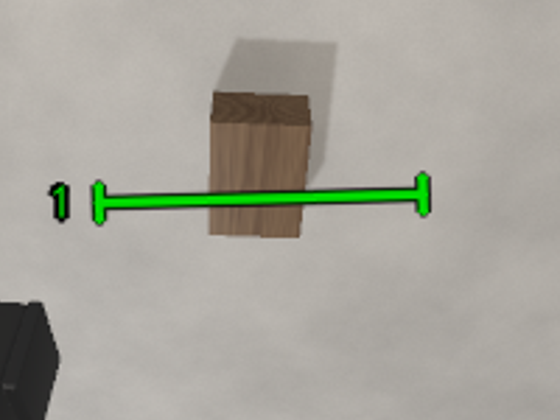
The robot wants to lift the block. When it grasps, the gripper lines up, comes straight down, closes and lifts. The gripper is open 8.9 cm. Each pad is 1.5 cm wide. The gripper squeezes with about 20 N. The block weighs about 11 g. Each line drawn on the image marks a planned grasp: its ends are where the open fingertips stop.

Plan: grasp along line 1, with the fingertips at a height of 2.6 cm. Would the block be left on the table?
Yes.
